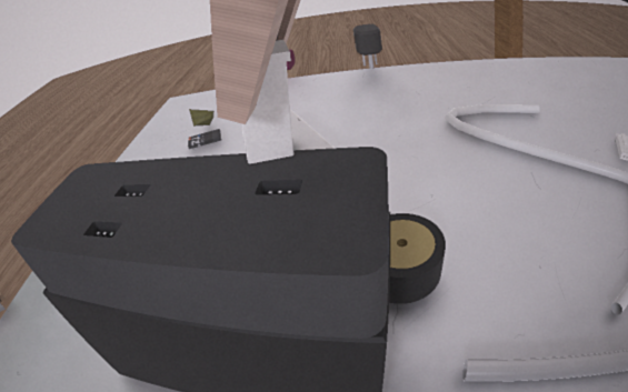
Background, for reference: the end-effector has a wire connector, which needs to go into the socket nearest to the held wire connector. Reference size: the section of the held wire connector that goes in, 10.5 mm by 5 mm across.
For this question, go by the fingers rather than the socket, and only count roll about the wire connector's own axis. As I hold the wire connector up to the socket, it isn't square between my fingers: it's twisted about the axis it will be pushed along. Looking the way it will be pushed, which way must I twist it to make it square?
Clockwise

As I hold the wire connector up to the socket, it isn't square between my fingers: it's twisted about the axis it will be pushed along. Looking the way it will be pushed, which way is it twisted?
Counterclockwise

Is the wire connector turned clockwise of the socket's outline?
No.

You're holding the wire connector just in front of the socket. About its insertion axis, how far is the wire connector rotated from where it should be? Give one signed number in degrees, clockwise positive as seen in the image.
-22°

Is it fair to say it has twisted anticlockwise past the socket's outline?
Yes

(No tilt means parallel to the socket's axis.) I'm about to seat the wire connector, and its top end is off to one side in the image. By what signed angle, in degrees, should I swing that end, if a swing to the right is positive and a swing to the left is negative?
-5°

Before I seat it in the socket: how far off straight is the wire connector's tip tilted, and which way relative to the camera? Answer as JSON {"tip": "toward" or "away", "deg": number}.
{"tip": "away", "deg": 12}

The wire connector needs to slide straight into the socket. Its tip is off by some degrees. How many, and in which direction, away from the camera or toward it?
12 degrees, away from the camera.
